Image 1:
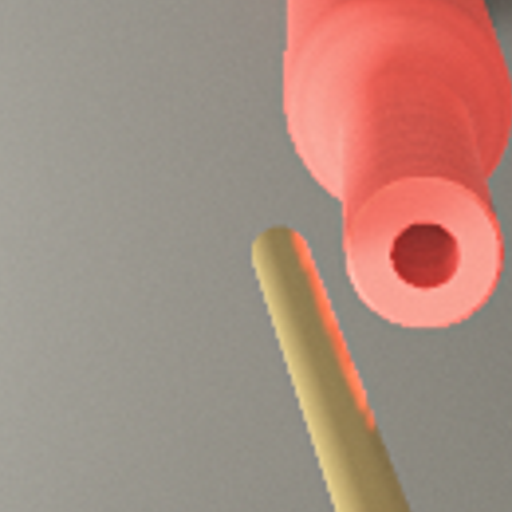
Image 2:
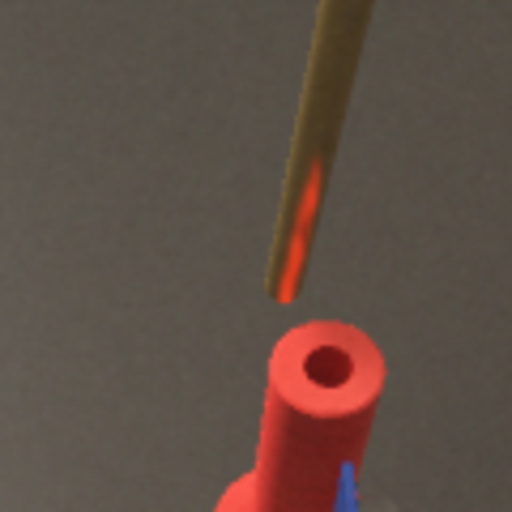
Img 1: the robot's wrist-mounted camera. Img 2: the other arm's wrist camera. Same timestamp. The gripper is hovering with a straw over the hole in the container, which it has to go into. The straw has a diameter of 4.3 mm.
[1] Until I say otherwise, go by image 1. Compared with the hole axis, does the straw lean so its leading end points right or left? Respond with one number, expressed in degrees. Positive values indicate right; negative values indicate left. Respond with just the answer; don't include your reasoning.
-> -9
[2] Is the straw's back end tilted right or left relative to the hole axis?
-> Right
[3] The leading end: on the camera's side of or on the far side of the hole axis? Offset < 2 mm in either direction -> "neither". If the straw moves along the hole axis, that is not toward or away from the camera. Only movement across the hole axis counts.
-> neither
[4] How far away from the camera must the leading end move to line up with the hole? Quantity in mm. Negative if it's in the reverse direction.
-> +0.8
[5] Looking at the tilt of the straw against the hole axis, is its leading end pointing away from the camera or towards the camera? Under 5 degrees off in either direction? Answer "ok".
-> ok
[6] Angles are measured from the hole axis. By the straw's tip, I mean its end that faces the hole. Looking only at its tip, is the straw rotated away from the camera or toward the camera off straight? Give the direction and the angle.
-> Toward the camera, 4°
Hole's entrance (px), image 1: (425, 255)
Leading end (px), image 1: (279, 252)
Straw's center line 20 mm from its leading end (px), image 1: (322, 370)
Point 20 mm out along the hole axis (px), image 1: (442, 356)
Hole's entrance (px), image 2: (328, 366)
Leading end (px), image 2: (283, 285)
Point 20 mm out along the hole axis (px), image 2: (352, 252)
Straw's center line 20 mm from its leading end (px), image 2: (304, 192)
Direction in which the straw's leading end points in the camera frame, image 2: [0.00, 0.26, 0.96]
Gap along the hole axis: 0.5 mm
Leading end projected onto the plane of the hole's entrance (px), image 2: (283, 288)
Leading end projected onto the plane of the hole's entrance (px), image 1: (279, 250)
